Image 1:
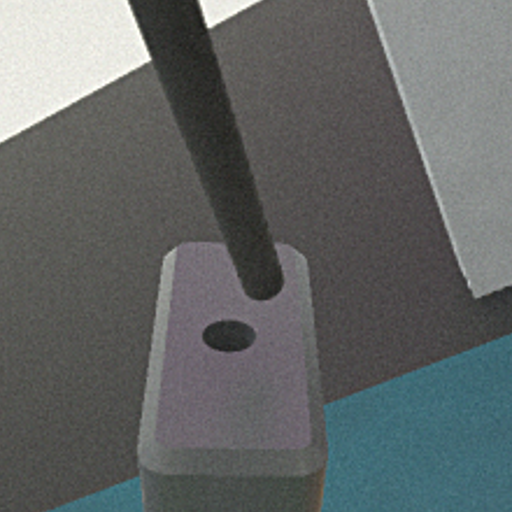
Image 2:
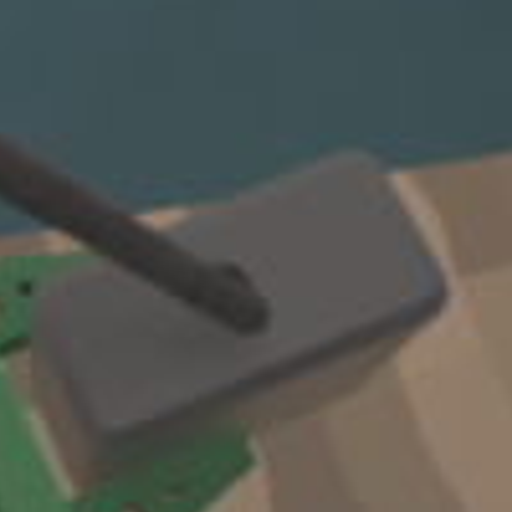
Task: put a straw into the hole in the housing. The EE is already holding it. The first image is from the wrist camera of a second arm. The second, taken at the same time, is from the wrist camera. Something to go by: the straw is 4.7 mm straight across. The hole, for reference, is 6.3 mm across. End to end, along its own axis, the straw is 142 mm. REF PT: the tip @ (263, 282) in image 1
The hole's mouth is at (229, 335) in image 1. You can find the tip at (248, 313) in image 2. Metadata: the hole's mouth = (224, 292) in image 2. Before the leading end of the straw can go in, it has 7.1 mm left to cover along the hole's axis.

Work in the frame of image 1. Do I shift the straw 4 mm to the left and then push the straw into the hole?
No. Tilt the straw's rear end 13.0° to the right and 24.4° further from the camera, pivoting on its tip. Then make that move, and slide it straight in.
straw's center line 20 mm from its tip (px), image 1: (218, 156)
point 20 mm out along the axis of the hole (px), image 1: (230, 170)
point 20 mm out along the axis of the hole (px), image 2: (242, 254)
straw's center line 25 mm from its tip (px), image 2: (147, 253)
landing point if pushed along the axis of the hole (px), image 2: (242, 325)
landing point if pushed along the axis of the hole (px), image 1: (261, 335)
